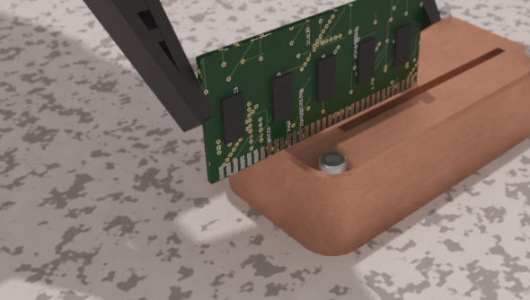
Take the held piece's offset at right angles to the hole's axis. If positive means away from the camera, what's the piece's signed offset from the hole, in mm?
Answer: -29.3 mm
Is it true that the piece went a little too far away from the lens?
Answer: No
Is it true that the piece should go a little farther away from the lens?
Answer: Yes
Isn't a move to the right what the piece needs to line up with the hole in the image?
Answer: Yes
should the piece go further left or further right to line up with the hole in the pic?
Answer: further right
